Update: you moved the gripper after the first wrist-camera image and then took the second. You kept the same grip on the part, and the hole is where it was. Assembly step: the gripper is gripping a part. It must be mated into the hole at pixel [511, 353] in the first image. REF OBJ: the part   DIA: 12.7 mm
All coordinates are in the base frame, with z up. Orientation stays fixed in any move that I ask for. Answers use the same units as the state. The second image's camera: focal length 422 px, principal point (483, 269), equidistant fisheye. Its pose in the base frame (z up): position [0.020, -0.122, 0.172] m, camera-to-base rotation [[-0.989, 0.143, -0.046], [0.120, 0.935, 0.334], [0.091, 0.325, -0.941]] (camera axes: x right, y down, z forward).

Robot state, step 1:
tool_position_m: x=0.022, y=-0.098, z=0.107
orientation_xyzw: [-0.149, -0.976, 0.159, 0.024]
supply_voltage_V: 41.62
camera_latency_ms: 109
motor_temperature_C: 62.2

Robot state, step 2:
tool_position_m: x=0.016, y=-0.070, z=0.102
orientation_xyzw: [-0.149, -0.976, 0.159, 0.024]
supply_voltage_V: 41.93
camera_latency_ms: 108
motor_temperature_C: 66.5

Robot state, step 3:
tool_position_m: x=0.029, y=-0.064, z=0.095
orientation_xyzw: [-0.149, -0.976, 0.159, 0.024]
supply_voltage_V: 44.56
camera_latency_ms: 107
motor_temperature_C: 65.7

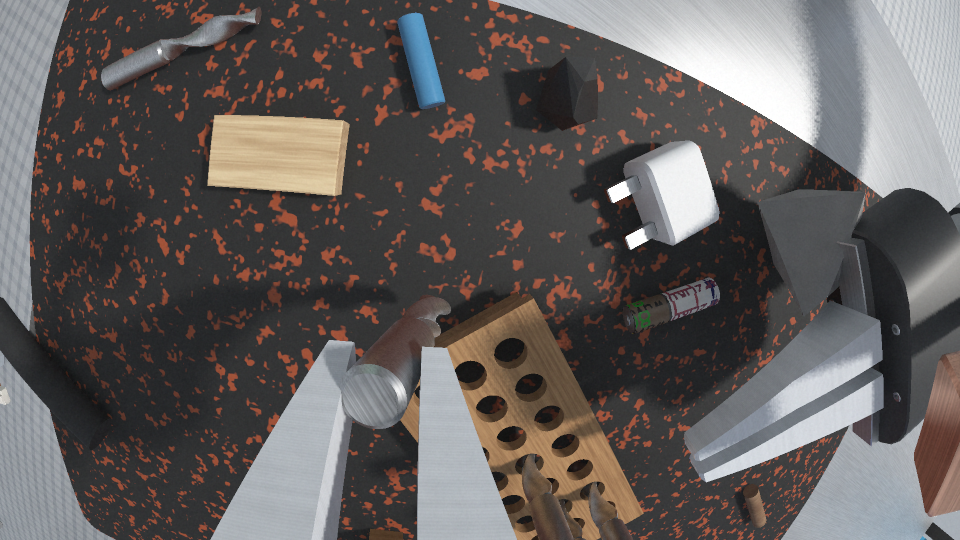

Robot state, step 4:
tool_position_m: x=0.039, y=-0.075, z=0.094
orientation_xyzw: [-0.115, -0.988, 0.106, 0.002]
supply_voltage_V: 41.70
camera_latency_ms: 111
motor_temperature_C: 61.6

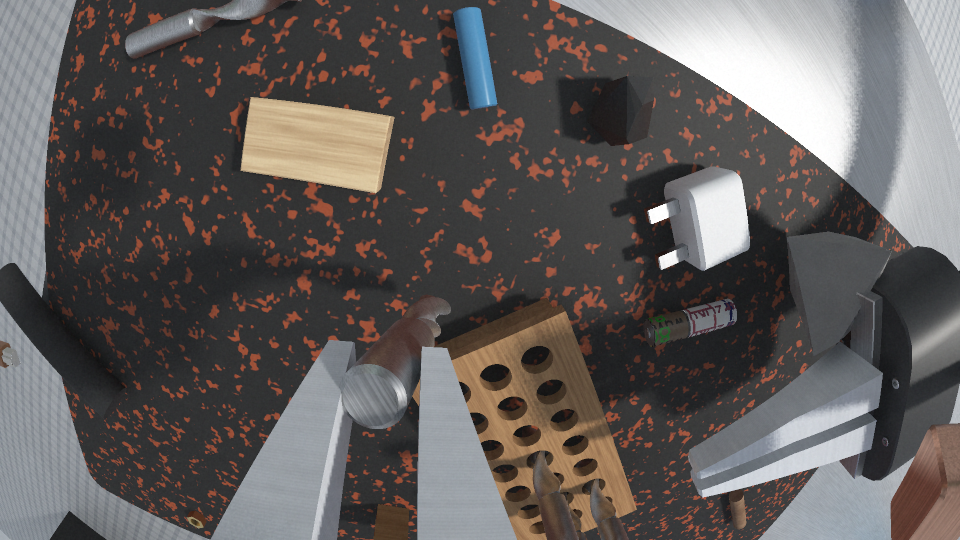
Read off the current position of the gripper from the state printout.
x=0.039, y=-0.075, z=0.094
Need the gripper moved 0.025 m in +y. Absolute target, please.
x=0.039, y=-0.050, z=0.094
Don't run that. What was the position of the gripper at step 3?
x=0.029, y=-0.064, z=0.095
